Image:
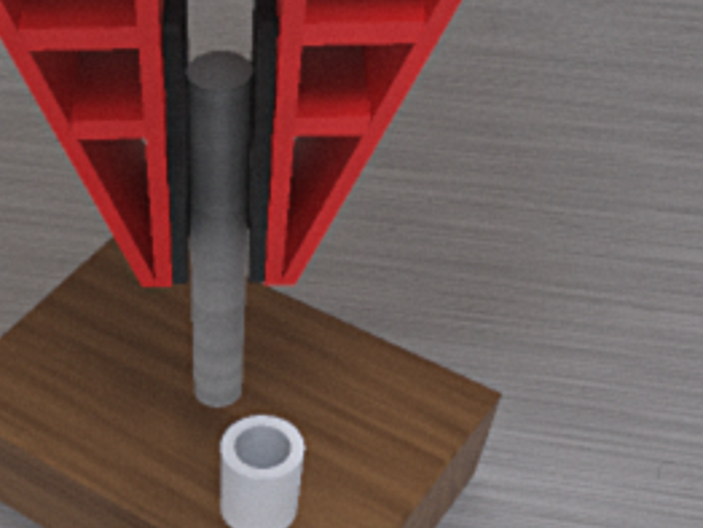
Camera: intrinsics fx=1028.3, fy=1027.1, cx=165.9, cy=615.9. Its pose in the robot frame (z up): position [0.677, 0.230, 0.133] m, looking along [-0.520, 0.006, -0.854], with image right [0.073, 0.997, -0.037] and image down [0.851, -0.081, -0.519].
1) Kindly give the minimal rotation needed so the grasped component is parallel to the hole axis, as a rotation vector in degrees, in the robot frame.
[0, -1, 0]
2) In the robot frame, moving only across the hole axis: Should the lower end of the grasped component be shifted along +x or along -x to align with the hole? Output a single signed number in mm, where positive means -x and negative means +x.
-4.0
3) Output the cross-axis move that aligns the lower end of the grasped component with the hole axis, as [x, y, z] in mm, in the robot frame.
[4.0, 5.3, 0.0]
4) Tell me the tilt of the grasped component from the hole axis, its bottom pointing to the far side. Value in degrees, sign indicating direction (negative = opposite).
1
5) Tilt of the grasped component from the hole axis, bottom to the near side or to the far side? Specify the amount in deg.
1 deg to the far side
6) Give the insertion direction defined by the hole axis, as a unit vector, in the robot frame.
[0.00, 0.00, -1.00]
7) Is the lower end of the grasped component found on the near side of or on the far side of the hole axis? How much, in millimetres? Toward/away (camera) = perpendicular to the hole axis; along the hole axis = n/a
3.2 mm to the far side
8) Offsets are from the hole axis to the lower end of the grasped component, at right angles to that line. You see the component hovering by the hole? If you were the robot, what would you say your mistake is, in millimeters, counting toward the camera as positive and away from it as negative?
-3.2 mm
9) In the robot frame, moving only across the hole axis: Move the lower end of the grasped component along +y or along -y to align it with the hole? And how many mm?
5.3 mm +y
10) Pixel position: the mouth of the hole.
x=262, y=446
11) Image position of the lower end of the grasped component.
x=217, y=388
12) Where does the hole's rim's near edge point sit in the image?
x=262, y=468
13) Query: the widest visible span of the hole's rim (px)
57
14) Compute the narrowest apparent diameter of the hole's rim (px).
43
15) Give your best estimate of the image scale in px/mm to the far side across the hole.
6.1
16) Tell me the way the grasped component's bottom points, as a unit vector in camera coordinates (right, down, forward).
[0.04, 0.50, 0.86]
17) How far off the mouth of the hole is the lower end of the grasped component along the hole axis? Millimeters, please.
6.9 mm
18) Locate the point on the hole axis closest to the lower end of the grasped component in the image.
x=264, y=409
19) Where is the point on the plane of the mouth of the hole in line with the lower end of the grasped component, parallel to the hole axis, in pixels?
x=217, y=426
